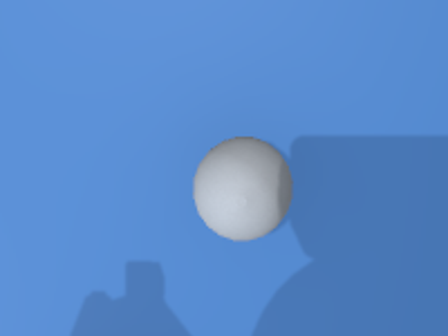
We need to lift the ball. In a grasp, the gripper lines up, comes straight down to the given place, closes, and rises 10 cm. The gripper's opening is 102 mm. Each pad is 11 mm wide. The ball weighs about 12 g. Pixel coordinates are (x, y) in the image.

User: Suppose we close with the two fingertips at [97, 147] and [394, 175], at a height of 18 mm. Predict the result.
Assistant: It's held firmly, and lifts cleanly.
